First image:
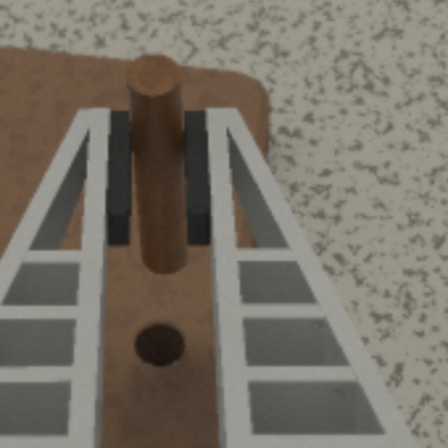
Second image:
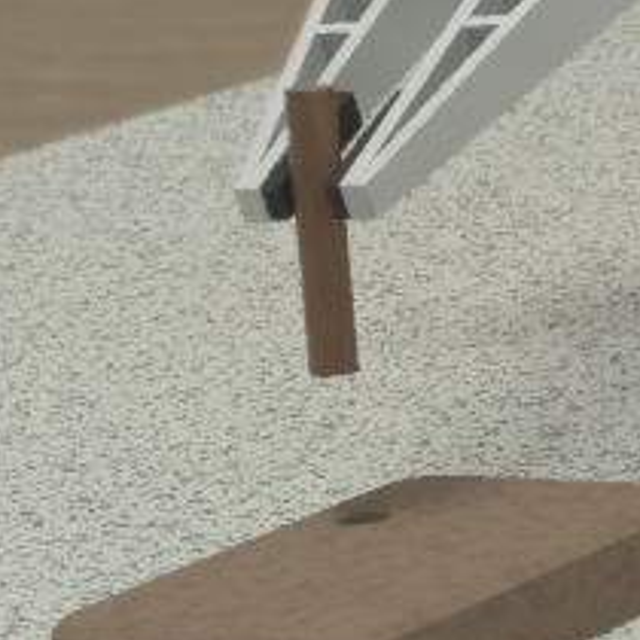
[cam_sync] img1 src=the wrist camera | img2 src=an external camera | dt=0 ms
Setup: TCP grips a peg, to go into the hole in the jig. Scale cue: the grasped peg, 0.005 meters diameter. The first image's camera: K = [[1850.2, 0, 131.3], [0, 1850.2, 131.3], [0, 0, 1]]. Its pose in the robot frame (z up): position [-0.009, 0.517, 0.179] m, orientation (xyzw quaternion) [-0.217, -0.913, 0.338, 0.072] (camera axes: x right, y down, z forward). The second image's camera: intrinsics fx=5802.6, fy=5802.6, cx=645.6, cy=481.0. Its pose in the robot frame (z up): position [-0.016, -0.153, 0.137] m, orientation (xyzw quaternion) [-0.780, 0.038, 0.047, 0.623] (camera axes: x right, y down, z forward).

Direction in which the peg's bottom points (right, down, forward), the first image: [0.05, 0.63, 0.78]

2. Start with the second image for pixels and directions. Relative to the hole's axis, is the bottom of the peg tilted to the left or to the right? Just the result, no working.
Left

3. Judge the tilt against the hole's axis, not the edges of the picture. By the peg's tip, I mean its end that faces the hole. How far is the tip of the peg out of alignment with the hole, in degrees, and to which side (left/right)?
3 degrees, left
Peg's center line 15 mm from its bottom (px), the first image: (159, 166)
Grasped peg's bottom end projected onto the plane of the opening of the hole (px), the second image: (354, 519)
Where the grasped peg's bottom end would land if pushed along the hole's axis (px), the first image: (165, 337)
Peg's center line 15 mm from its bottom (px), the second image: (321, 224)
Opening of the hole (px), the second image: (363, 517)
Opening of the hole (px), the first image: (159, 343)
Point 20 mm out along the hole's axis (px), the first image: (159, 232)
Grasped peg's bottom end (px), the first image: (165, 254)
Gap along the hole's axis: 15.2 mm

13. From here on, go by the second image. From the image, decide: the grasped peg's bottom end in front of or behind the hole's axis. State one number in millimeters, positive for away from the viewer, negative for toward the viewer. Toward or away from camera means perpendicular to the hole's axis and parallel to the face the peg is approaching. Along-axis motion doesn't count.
-0.3

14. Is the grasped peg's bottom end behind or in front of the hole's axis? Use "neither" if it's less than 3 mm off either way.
neither
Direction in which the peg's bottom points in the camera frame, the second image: [0.07, 0.97, 0.21]
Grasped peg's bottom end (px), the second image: (334, 372)

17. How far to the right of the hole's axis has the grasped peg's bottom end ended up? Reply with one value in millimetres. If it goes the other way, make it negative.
-0.9
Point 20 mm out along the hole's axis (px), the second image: (337, 323)

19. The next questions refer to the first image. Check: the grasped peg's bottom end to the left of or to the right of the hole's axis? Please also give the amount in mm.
0.6 mm right
